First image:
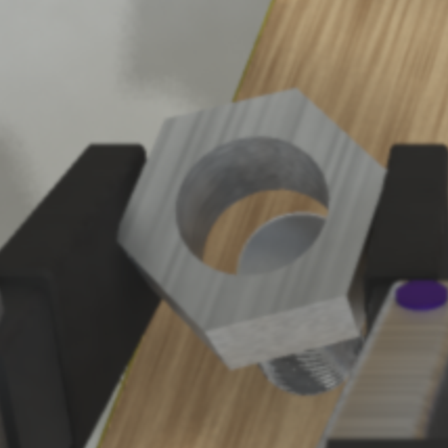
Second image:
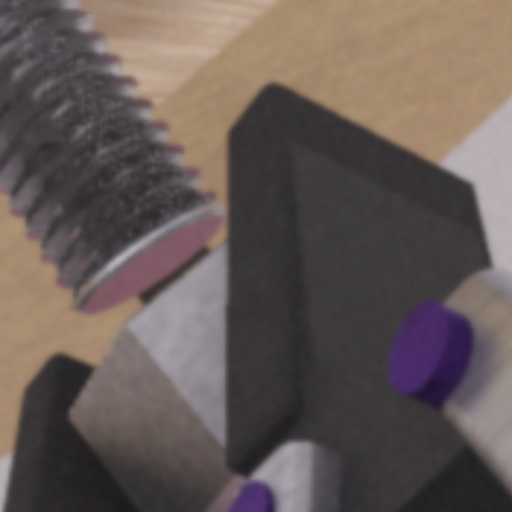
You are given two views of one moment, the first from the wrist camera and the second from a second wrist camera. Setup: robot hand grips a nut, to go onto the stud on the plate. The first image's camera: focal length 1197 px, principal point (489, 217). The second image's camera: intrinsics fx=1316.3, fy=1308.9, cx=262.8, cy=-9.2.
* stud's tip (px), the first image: (300, 269)
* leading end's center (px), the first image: (273, 252)
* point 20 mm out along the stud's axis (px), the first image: (293, 202)
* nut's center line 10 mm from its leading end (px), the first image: (258, 218)
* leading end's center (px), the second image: (208, 296)
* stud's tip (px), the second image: (155, 265)
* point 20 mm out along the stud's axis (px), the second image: (289, 465)
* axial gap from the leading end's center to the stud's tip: 0.0052 m
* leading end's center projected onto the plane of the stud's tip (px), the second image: (174, 246)
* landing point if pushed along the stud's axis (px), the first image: (275, 268)

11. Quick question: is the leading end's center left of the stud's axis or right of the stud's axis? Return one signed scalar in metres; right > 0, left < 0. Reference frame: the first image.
-0.0029

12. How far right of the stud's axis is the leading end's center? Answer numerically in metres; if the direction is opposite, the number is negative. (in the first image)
-0.0029

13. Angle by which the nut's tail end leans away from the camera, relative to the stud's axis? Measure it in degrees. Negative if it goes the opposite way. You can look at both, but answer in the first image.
2

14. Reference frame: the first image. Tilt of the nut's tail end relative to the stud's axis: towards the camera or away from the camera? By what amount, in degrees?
2° away

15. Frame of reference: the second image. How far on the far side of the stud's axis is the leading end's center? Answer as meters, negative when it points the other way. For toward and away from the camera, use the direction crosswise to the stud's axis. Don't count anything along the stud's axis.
-0.0019
